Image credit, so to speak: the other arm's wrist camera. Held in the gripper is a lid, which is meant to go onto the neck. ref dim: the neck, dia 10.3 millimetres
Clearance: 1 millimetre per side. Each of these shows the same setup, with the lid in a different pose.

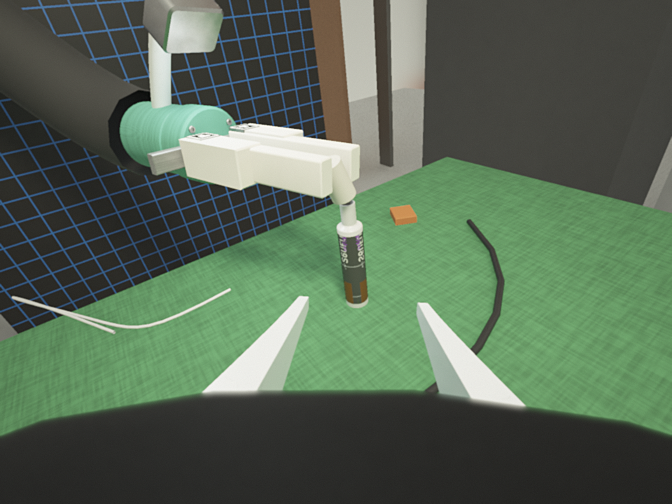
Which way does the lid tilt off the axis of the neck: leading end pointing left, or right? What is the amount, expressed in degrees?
17 degrees right

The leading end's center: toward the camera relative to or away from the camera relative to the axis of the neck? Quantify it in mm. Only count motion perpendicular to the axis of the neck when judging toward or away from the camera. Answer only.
1 mm toward

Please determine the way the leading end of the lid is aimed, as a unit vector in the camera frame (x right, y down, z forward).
[0.40, 0.66, 0.63]

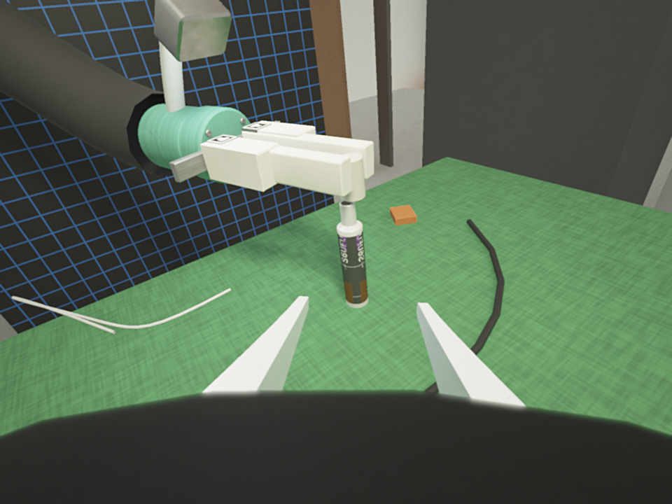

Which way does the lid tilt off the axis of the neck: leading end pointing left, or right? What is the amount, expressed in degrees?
1 degree right

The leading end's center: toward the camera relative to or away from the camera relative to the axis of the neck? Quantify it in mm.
2 mm away

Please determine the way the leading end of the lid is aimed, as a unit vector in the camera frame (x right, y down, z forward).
[0.12, 0.81, 0.57]

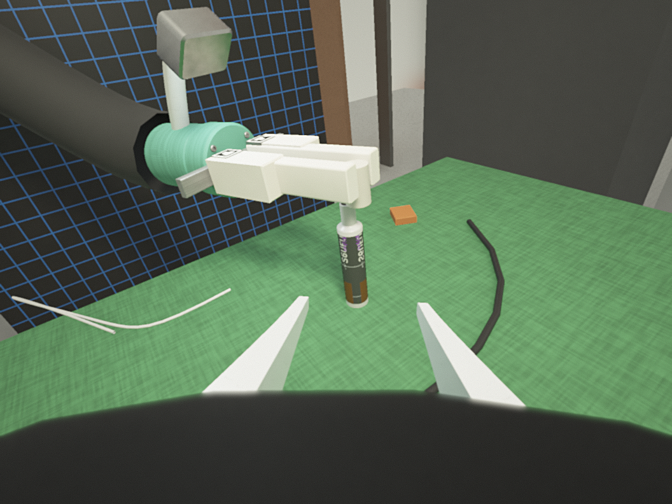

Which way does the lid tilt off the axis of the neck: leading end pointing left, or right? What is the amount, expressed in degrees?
1 degree right

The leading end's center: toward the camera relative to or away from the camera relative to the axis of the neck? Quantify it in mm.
3 mm toward

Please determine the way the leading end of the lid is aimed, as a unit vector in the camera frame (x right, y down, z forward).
[0.13, 0.83, 0.54]

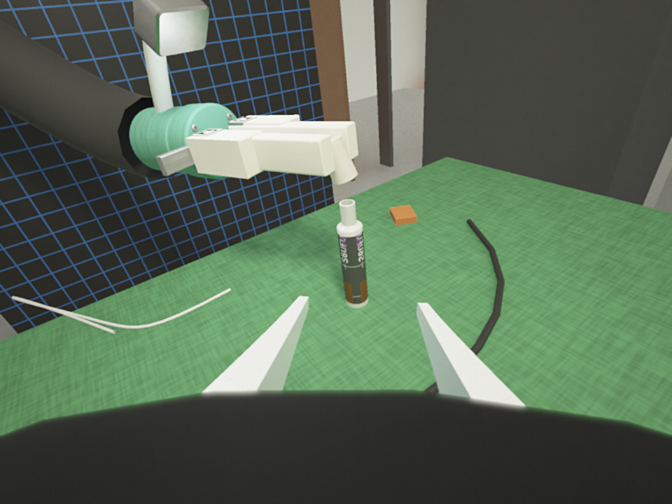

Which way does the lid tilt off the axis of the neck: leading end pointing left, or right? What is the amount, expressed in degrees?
19 degrees right

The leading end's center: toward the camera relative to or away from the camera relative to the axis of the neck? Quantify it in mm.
5 mm away

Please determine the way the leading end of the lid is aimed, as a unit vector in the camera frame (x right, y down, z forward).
[0.43, 0.81, 0.39]

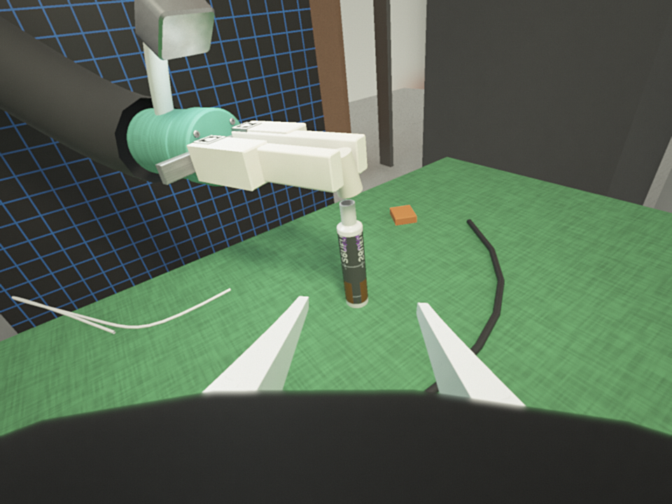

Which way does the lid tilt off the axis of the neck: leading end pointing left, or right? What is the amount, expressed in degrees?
12 degrees right

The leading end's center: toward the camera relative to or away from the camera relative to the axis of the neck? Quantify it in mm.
4 mm toward

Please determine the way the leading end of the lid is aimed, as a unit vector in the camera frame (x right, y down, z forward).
[0.31, 0.76, 0.57]

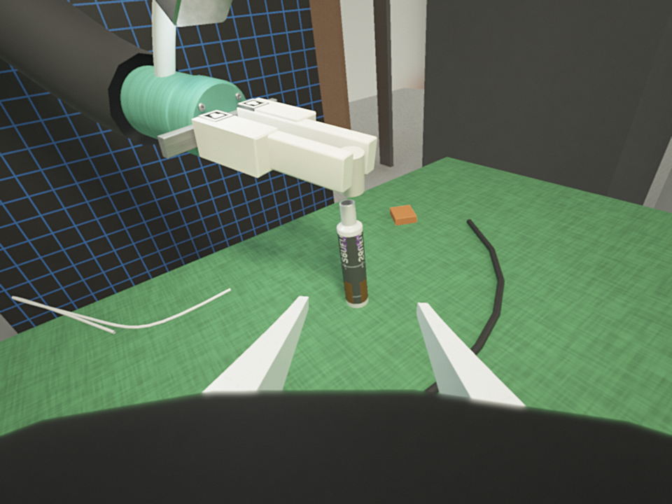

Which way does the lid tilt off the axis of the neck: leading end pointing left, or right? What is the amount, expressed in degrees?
3 degrees left

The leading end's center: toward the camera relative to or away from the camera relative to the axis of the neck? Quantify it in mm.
0 mm

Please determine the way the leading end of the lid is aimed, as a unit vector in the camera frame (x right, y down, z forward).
[0.06, 0.73, 0.68]

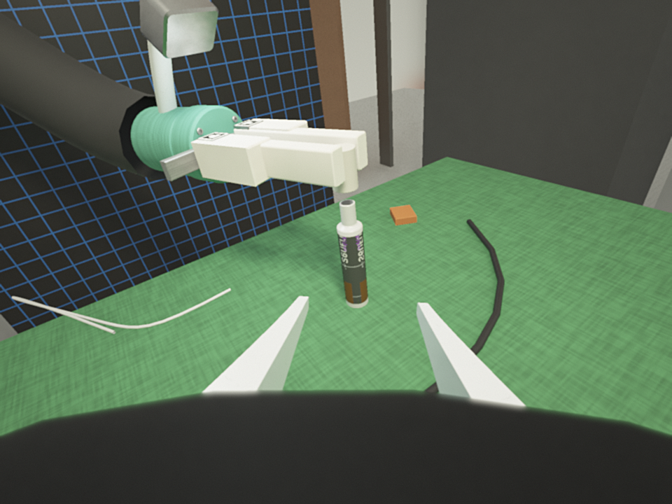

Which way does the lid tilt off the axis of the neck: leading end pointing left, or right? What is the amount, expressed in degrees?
0 degrees

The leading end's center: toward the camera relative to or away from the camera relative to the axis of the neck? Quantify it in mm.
0 mm

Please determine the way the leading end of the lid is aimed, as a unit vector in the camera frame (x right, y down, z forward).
[0.11, 0.83, 0.55]

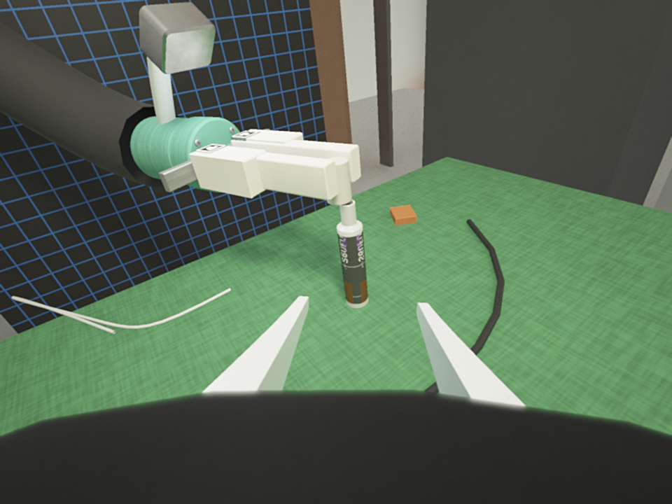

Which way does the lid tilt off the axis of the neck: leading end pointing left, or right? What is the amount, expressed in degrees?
0 degrees

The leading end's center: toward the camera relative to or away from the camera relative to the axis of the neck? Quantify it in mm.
1 mm away

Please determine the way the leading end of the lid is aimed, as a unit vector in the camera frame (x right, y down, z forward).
[0.12, 0.84, 0.52]
